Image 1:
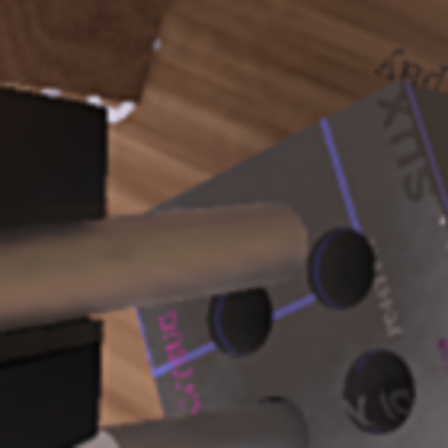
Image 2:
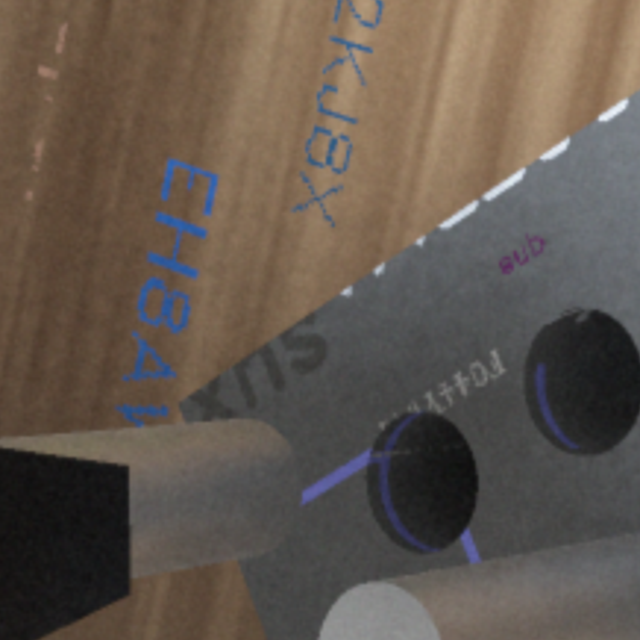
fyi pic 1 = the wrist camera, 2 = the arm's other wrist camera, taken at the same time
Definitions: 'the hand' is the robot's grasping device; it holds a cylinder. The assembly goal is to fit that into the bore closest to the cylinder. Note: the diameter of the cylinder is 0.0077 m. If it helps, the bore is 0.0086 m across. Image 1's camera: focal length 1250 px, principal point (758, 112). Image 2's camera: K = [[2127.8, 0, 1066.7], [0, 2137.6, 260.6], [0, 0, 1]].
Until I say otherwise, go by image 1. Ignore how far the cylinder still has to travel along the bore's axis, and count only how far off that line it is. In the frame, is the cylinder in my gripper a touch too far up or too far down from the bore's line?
up

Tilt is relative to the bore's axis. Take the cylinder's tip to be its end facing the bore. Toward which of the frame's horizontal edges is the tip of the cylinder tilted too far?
Toward the top edge

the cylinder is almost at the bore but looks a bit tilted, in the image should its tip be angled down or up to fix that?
its tip should be angled down.

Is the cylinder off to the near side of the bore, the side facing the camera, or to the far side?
near

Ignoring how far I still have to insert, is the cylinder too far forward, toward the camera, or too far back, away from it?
It's too far forward.

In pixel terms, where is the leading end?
(273, 243)

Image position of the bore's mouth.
(341, 268)

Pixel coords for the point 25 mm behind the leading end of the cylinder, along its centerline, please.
(49, 271)

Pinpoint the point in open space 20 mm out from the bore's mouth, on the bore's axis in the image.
(199, 267)

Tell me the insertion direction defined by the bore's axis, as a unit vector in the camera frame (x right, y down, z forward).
[0.31, 0.12, 0.94]

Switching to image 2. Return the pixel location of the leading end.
(245, 487)

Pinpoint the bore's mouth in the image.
(421, 482)

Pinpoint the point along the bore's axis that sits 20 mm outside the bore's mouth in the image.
(154, 517)

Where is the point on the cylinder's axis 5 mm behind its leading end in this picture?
(181, 495)

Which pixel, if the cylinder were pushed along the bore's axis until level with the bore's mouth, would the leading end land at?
(389, 470)

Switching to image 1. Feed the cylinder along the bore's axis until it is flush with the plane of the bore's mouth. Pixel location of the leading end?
(349, 245)
